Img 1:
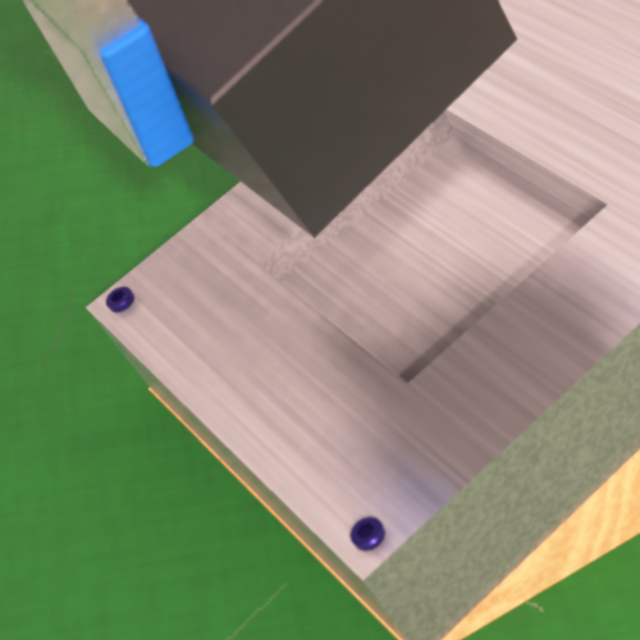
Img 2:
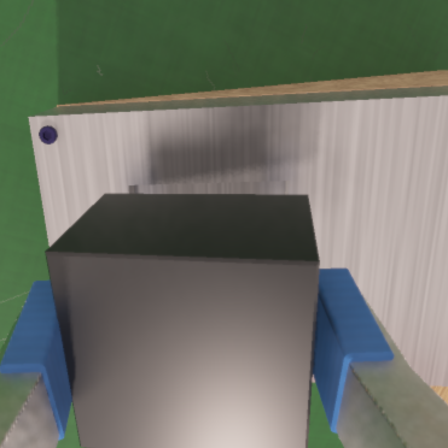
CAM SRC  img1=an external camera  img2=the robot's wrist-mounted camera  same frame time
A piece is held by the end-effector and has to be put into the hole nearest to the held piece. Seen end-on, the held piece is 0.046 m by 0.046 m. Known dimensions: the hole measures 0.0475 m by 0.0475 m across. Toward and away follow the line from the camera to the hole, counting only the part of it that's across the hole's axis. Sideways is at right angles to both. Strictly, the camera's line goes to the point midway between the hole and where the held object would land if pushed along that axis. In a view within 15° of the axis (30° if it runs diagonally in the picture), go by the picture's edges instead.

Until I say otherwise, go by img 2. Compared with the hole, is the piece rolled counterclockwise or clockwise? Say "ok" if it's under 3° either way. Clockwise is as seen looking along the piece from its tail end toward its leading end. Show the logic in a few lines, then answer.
Across its leading end, its midline runs from (117, 278) to (301, 287)
Matched to the hole, that would run from (117, 278) to (301, 287)
So it's rolled about 0°
Answer: ok

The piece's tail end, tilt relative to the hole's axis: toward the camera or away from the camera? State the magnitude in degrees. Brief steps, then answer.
If it were straight, the piece would be seen about 28° from end-on
It's seen about 30° from end-on
Its tail end leans 30 - 28 = 2° away from the camera, so its leading end points toward the camera
Answer: 2° away

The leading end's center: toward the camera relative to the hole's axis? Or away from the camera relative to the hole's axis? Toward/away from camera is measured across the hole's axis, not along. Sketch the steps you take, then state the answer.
Img 2: leading end at (205, 282), hole at (209, 256)
Img 1: leading end at (336, 85), hole at (426, 234)
Let g be the gap along the axis, d the offset away from img 2's camera, and s the offset to the right in img 2
s ≈ -0.5 mm
In img 2 it looks 6.5 mm out along the axis: 0.41 g + 0.91 d = 6.5
In img 1 it looks 29.0 mm out along the axis: 0.74 g - 0.65 d + 0.17 s = 29.0
Solving: g = 32.7 mm, d = -7.6 mm
Answer: Toward

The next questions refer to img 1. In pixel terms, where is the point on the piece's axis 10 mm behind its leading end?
(309, 44)

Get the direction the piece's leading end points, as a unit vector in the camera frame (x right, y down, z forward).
[0.35, 0.53, 0.77]

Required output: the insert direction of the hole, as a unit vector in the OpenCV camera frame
[0.30, 0.62, 0.73]

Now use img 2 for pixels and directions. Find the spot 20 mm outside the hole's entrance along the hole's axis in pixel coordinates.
(206, 285)

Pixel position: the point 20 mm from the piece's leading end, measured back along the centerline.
(191, 329)

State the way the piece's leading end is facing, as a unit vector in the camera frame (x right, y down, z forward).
[0.22, -0.39, 0.90]

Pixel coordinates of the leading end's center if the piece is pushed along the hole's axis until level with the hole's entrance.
(209, 233)

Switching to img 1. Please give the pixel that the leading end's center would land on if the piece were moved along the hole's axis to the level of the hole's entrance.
(403, 216)
